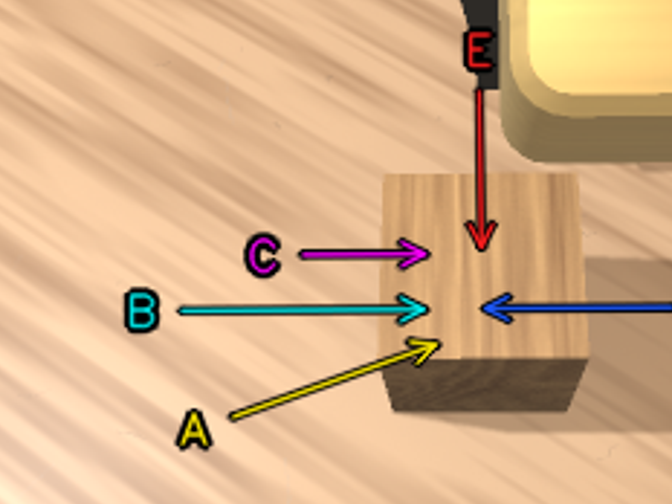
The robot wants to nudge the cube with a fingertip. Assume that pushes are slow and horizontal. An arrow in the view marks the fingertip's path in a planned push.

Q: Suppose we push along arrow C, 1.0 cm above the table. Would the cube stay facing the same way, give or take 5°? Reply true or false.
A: false
